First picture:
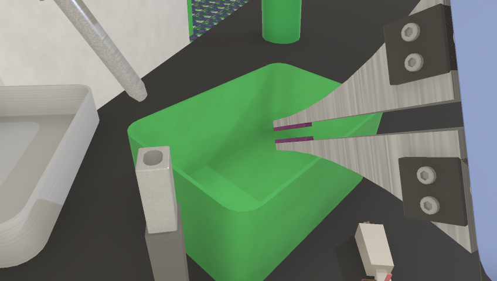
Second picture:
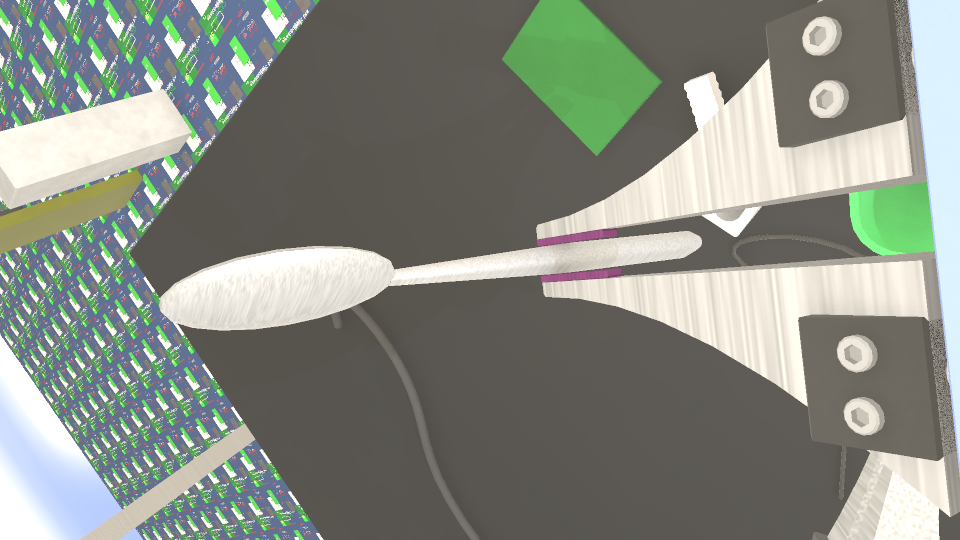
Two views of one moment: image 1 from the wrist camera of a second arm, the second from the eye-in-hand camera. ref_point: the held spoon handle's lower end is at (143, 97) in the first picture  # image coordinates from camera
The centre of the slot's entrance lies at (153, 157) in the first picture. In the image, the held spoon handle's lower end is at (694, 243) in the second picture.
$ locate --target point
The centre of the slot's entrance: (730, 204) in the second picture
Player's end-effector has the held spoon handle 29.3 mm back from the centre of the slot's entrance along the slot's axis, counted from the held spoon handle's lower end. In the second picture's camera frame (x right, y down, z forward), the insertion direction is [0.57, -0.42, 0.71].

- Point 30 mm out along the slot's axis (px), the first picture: (142, 96)
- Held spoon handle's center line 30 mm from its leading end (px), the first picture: (89, 28)
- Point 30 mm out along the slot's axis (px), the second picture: (693, 245)
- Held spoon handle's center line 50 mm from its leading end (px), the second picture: (540, 260)
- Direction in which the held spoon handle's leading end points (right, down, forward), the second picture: [0.84, -0.10, 0.53]
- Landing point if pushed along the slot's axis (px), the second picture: (730, 204)
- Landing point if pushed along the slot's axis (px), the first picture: (152, 157)
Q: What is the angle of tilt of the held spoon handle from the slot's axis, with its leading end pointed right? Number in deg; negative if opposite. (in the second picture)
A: 24
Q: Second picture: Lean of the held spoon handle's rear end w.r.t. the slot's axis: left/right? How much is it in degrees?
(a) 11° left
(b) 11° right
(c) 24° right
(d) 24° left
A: d
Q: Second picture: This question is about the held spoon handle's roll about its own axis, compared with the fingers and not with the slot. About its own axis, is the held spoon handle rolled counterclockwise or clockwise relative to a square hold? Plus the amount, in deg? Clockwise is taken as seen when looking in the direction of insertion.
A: Counterclockwise, 27°
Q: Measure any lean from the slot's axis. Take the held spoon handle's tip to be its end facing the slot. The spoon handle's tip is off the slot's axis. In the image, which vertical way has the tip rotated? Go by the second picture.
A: Down
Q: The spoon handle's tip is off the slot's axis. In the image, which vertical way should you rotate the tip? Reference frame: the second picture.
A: Up
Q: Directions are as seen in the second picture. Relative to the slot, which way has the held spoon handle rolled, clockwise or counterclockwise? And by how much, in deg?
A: Clockwise, 15°
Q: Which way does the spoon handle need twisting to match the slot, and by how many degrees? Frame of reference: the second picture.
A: Counterclockwise, 15°
